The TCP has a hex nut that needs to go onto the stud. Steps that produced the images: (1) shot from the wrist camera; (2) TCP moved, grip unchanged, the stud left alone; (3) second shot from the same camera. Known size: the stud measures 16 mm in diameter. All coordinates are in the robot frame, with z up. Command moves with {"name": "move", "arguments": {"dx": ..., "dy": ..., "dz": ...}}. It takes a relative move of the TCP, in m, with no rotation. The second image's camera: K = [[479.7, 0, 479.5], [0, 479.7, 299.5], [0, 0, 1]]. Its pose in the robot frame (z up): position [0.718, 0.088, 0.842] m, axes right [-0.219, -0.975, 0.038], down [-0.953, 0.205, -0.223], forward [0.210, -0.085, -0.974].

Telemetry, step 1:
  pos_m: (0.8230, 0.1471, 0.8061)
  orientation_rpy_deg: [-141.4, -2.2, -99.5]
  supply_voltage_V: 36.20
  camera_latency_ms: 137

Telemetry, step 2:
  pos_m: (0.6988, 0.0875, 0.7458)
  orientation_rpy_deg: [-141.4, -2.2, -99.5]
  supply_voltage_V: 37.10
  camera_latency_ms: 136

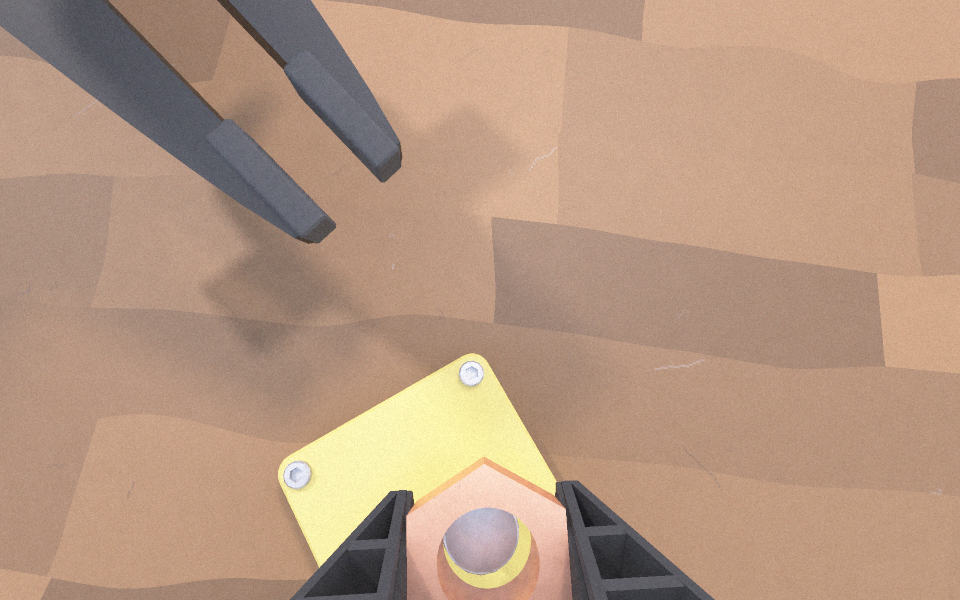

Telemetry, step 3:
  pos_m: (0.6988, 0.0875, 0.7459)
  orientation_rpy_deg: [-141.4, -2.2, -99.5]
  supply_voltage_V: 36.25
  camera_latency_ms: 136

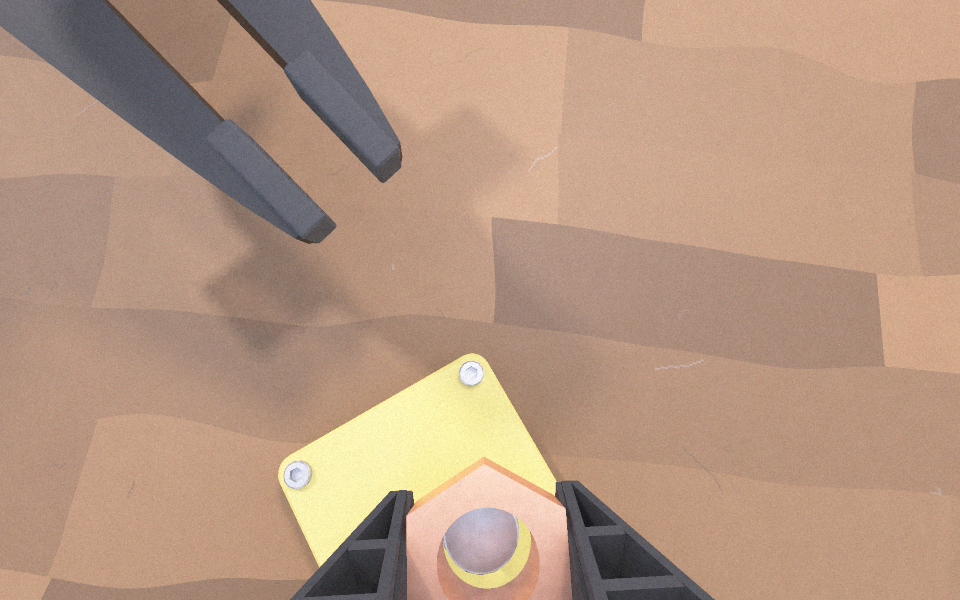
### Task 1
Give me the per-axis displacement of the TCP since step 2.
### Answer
(0.0000, 0.0000, 0.0001)

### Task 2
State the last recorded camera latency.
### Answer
136 ms

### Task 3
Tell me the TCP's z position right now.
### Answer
0.7459
